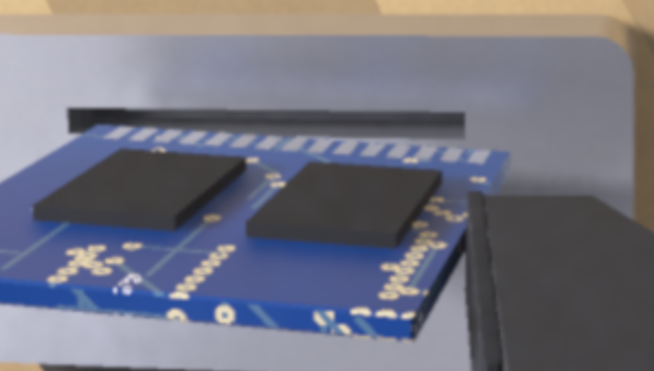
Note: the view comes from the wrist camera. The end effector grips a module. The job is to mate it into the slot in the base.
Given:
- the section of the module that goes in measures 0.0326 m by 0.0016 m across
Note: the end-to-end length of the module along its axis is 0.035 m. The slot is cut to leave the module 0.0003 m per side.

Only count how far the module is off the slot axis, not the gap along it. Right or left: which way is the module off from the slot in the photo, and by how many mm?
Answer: Right, 4.7 mm
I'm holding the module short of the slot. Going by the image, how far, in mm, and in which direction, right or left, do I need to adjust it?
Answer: 4.7 mm, left
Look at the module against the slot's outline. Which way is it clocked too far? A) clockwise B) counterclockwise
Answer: A
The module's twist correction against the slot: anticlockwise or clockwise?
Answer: The twist correction is anticlockwise.
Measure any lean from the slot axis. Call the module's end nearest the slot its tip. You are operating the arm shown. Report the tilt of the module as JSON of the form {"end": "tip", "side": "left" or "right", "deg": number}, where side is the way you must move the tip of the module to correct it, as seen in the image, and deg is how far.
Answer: {"end": "tip", "side": "left", "deg": 3}
